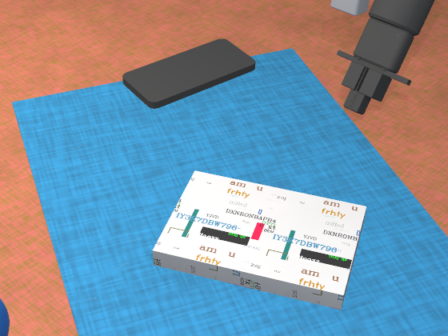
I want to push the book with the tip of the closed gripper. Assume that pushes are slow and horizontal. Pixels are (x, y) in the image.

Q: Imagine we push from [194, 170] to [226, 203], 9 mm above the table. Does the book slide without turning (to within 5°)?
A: No.
